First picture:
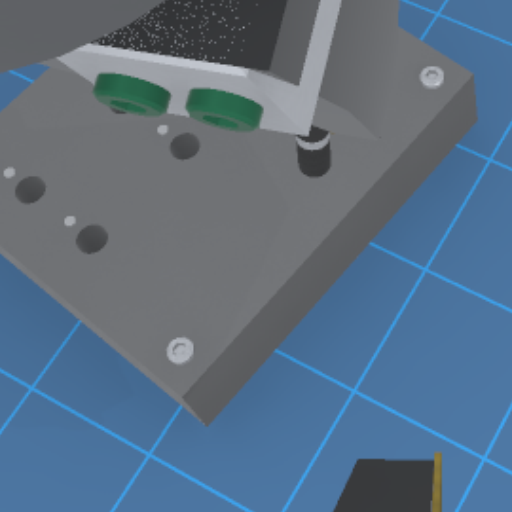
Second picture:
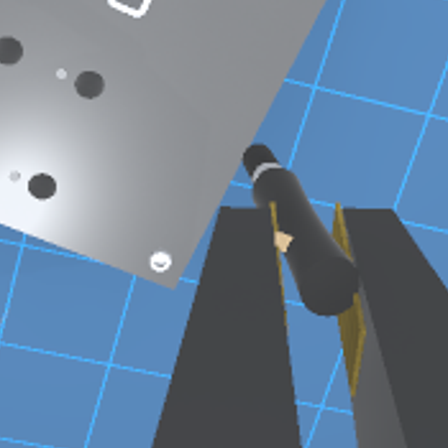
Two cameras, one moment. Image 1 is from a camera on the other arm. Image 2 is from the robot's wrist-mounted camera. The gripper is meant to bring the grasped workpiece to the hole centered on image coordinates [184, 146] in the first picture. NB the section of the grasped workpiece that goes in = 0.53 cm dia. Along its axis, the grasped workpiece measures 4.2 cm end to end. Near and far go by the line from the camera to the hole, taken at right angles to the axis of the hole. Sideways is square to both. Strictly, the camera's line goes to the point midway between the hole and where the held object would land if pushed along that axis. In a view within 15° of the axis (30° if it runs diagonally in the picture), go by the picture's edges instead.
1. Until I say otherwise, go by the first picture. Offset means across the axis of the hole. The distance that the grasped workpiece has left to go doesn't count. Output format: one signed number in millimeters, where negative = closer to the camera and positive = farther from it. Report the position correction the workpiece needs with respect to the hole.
24.2

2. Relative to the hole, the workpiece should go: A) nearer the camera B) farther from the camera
B

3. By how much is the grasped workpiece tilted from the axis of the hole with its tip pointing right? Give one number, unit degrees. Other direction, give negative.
-8

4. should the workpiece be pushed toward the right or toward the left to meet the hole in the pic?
toward the left

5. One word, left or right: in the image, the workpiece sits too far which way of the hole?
right

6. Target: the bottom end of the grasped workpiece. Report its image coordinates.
(314, 166)

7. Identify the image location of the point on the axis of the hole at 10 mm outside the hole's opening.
(170, 118)

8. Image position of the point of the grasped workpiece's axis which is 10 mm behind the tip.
(312, 133)

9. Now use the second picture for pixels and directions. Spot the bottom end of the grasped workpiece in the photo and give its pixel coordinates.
(256, 156)

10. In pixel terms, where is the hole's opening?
(89, 84)

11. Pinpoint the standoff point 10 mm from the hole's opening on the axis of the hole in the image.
(83, 105)

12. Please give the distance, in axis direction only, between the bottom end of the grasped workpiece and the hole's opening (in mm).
16.4 mm

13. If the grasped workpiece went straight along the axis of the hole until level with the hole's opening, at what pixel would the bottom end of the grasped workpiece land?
(247, 117)

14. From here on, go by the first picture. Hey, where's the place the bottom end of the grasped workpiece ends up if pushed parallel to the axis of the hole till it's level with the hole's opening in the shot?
(329, 210)

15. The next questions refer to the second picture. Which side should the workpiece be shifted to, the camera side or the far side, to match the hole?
The camera side, 6.7 mm.

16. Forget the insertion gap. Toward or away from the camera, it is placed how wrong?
Too far away from the camera

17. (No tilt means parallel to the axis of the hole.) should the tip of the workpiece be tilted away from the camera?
no

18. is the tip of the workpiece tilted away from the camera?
yes
